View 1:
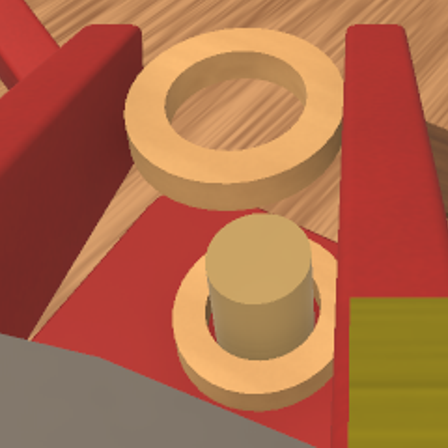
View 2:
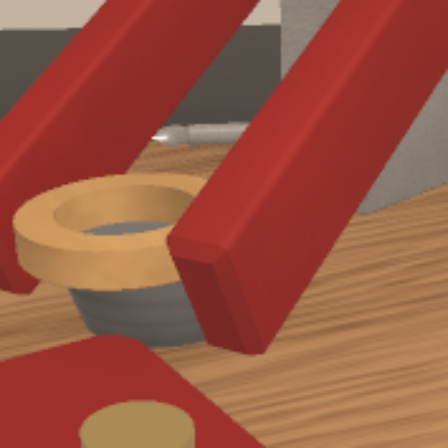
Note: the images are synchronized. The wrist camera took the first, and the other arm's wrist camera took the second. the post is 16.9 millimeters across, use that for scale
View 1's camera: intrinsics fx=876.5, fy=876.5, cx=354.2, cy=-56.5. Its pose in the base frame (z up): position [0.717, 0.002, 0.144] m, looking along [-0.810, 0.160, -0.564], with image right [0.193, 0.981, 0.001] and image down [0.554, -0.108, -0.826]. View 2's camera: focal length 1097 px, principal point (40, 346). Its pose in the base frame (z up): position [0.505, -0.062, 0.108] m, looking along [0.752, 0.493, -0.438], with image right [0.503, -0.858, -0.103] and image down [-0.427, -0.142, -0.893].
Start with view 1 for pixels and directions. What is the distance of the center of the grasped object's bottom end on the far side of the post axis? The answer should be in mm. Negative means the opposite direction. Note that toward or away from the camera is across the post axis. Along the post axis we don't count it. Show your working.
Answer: View 1: lower end at (239, 125), post at (258, 256)
View 2: lower end at (127, 246), post at (136, 428)
Let g be the gap along the axis, d the offset away from view 1's camera, and s the offset to the right in view 1
s ≈ -1.0 mm
In view 1 it looks 17.6 mm out along the axis: 0.59 g + 0.8 d = 17.6
In view 2 it looks 24.7 mm out along the axis: 0.86 g - 0.45 d + 0.25 s = 24.7
Solving: g = 29.2 mm, d = 0.4 mm
Answer: 0.4
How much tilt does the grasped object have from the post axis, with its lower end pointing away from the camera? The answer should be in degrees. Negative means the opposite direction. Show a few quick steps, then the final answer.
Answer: Lower end at (239, 125)
10 mm back along its center line: (233, 72)
If it were straight, that would be at (233, 72)
The difference has a component of 0.3 px further from the camera
At about 5.05 px/mm, that's 0.3 / 5.05 = 0.1 mm
Its top leans asin(0.1 / 10) = 1° that way, so its lower end points nearer to the camera
Answer: -1
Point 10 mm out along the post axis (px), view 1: (254, 215)
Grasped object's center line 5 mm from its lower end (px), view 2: (125, 211)
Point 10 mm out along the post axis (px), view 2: (132, 369)
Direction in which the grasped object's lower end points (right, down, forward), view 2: [0.11, 0.89, 0.44]
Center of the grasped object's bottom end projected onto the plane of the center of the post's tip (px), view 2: (141, 431)
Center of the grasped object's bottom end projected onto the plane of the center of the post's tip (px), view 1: (252, 255)
